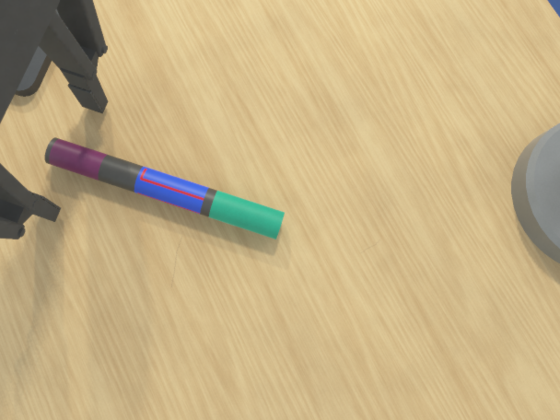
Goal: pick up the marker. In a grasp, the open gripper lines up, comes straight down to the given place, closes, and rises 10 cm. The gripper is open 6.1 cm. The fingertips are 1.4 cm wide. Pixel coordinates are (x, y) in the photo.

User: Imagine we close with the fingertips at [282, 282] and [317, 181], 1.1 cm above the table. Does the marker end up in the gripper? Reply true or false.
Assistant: false
